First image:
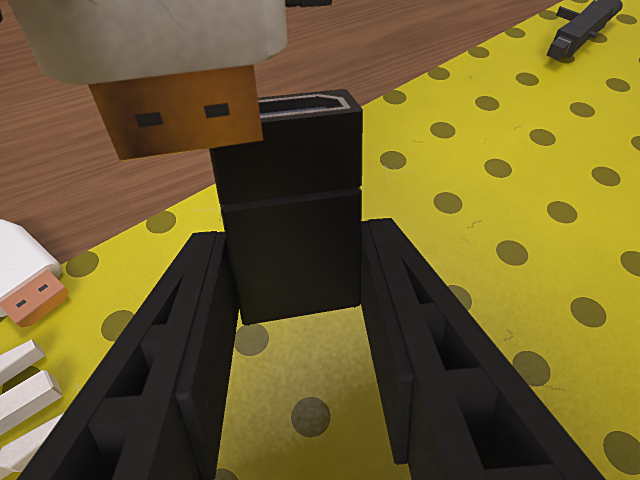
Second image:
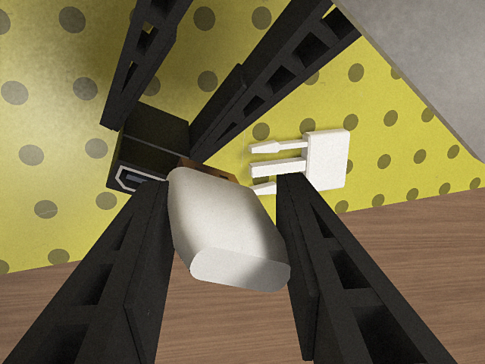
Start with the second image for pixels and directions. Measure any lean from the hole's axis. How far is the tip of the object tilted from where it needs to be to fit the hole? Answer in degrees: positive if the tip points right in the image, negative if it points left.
-6.1°

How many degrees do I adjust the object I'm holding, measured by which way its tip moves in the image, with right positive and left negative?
6.1°

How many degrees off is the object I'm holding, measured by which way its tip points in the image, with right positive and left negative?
-6.1°

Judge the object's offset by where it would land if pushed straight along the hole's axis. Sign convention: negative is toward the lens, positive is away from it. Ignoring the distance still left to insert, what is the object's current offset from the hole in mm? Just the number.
-4.5

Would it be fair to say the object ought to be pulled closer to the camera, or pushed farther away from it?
pushed

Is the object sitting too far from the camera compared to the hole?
No

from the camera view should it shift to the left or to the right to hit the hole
to the left

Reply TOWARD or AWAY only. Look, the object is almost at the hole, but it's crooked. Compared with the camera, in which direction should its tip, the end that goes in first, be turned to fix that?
TOWARD

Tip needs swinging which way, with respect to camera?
Toward the camera.

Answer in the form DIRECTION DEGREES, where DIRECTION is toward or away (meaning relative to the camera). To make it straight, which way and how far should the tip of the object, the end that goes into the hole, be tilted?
toward 12.0
